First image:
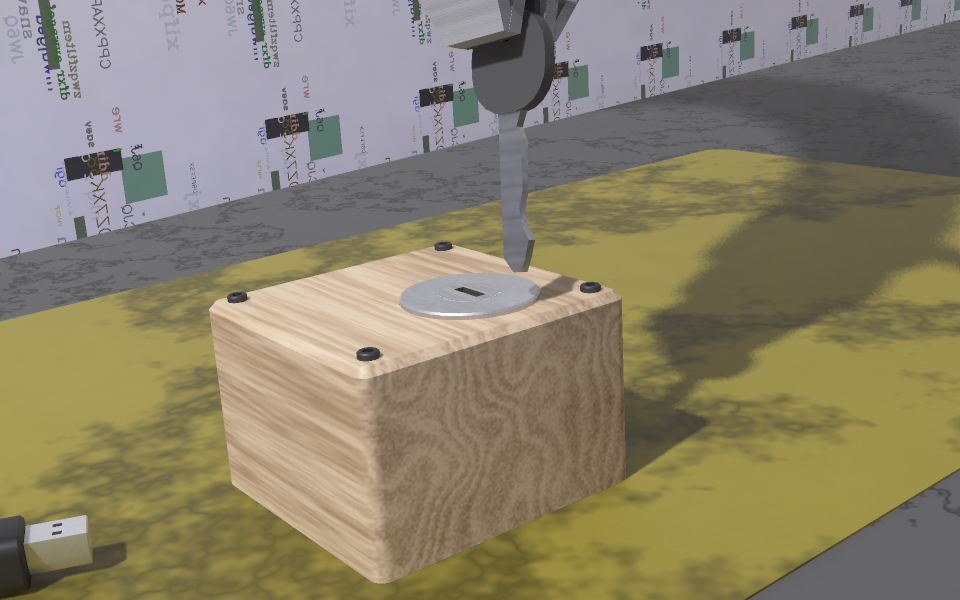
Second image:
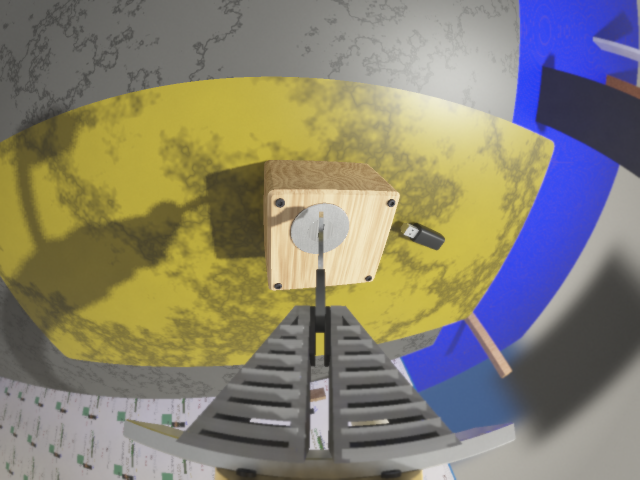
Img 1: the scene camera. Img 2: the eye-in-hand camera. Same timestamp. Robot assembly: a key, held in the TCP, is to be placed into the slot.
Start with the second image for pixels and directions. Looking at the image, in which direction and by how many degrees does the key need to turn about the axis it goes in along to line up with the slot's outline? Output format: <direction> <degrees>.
clockwise 8

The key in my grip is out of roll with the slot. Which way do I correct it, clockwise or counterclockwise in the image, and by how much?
Clockwise, by 8°.

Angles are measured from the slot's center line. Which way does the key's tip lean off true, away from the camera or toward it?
Toward

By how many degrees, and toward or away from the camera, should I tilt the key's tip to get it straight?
7 degrees, away from the camera.

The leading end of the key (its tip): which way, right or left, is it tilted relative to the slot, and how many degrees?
Right, 17°

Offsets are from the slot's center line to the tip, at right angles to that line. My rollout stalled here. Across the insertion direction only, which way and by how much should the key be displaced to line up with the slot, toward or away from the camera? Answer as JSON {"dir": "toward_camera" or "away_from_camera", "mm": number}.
{"dir": "away_from_camera", "mm": 13.5}

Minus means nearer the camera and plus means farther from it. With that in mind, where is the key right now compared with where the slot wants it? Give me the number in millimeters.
-13.5 mm

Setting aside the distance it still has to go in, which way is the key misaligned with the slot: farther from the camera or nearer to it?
Nearer
